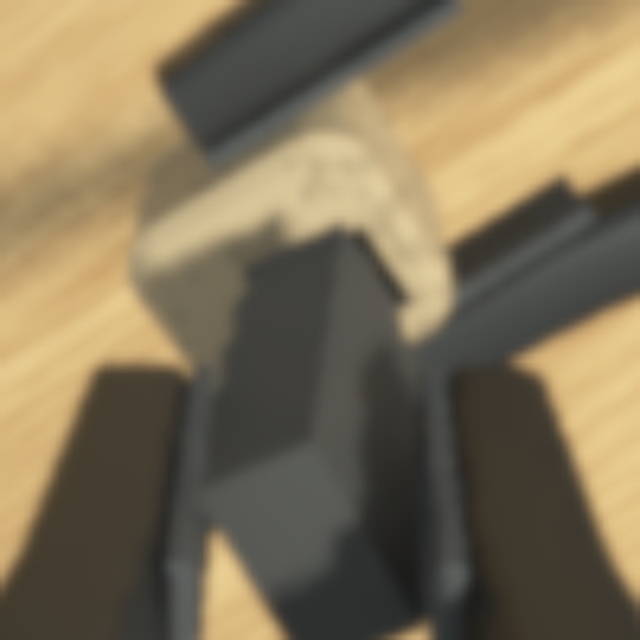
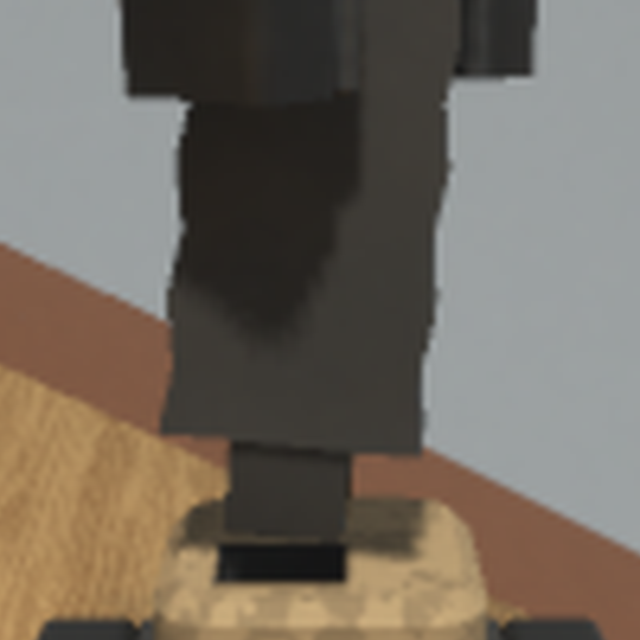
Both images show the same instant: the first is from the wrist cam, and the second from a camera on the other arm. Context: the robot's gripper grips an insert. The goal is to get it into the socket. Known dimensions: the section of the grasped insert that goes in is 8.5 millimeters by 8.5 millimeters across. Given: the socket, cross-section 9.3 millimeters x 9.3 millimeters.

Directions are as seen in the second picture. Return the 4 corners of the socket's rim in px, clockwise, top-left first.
[221, 543], [344, 543], [346, 585], [215, 585]
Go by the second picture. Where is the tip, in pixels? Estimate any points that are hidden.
[287, 522]
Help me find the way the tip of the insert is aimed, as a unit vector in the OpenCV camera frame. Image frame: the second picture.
[-0.08, 0.93, 0.35]
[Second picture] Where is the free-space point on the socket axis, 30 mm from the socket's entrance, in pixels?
[279, 154]
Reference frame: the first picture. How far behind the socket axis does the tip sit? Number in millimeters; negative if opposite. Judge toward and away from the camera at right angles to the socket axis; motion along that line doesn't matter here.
-0.3
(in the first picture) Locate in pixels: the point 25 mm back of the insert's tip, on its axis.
[328, 411]
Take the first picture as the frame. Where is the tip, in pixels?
[343, 298]
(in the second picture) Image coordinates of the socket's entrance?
[282, 563]
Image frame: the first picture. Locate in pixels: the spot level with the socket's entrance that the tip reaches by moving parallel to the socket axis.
[342, 284]
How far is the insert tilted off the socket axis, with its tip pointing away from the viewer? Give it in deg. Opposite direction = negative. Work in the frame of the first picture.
3
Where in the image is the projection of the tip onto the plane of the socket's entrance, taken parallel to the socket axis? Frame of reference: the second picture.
[287, 563]
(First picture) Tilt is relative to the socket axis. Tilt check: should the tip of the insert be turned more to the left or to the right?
left
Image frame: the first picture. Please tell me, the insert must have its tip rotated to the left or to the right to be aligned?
To the left.
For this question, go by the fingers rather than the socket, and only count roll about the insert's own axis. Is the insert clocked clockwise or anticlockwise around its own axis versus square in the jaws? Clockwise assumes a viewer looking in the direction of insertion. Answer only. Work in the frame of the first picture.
Anticlockwise
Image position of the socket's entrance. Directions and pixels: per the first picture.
[345, 287]
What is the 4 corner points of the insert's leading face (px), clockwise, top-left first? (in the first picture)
[286, 280], [361, 245], [400, 316], [325, 350]
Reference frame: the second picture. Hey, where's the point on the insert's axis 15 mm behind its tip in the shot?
[304, 320]
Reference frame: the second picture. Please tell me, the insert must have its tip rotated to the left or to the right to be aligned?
To the right.
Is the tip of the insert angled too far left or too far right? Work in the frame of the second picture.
Too far left
